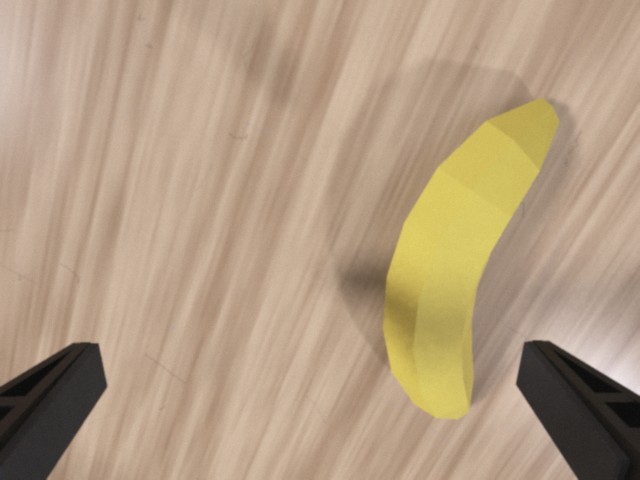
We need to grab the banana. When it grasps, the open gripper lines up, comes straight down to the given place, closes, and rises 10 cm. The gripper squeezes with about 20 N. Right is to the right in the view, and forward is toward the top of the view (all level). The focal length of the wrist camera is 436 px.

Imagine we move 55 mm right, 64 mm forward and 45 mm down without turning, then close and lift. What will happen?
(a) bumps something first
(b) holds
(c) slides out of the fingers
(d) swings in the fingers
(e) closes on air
e

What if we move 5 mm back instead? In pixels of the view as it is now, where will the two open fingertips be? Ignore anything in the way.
(107, 380) and (515, 377)

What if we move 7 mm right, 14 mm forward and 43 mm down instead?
(177, 247) and (490, 246)
